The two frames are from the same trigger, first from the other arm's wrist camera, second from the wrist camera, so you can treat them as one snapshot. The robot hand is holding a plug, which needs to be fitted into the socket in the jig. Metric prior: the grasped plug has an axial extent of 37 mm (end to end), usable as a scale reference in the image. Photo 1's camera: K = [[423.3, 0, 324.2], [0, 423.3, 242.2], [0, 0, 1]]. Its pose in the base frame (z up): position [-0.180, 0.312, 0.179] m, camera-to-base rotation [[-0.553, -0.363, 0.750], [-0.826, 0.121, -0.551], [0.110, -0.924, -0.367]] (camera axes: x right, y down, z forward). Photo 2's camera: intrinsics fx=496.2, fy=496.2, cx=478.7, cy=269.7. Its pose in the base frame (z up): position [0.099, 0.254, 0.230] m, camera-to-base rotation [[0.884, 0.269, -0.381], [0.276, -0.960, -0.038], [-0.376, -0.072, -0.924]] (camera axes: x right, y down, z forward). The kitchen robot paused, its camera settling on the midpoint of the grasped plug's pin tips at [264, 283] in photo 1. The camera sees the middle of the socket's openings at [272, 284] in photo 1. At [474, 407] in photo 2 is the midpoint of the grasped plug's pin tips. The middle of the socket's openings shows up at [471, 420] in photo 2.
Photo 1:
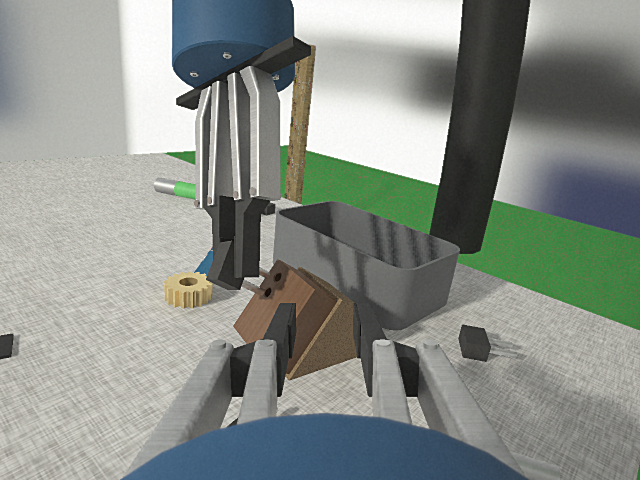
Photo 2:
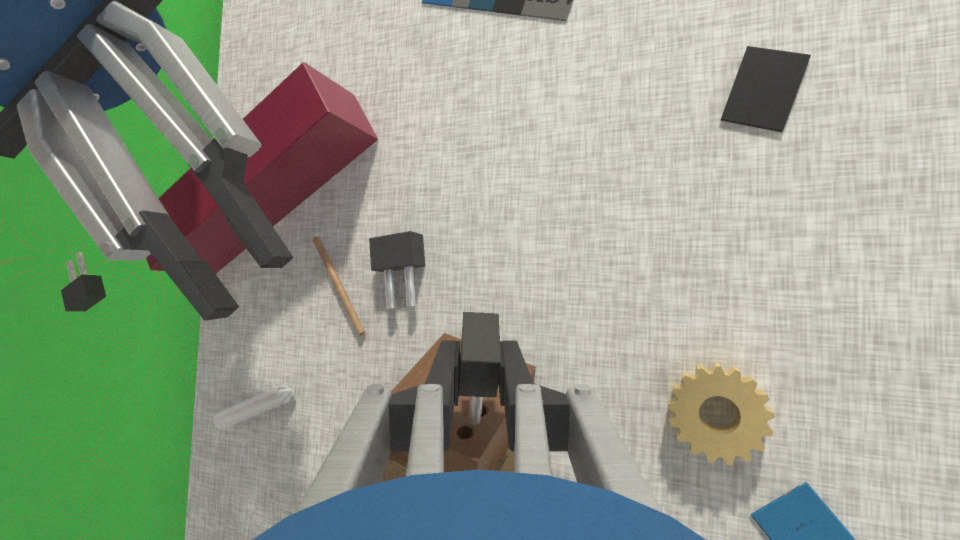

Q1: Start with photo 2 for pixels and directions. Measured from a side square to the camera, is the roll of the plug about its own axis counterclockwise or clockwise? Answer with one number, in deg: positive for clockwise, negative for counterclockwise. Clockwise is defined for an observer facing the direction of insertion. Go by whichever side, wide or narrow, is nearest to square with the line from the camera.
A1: -4
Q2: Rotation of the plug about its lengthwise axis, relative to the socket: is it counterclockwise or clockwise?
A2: counterclockwise
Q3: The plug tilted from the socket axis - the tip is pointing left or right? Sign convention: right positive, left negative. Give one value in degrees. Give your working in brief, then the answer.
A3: Tip at [474, 407]
30 mm back along its center line: [479, 351]
If it were straight, that would be at [475, 349]
The difference has a component of 4.1 px right
At about 2.83 px/mm, that's 4.1 / 2.83 = 1.4 mm
Its back end leans asin(1.4 / 30) = 3° that way, so its tip points left
Answer: -3
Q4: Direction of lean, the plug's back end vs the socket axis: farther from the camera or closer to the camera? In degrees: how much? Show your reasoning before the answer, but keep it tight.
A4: If it were straight, the plug would be seen about 41° from end-on
It's seen about 40° from end-on
Its back end leans 41 - 40 = 1° closer to the camera, so its tip points farther from the camera
Answer: closer, 1°
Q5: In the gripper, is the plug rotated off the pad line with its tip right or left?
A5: left
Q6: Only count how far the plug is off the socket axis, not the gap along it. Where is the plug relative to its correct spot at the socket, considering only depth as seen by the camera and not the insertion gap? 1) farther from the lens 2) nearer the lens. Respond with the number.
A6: 1
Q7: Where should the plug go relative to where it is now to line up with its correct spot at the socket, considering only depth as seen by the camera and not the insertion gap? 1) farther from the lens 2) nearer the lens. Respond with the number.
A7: 2
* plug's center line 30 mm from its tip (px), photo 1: [228, 265]
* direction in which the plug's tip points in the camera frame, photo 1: [0.65, 0.44, 0.62]
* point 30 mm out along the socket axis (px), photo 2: [472, 363]
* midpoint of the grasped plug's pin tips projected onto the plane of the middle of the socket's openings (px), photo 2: [474, 416]
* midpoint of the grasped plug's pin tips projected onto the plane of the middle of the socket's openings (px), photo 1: [270, 286]
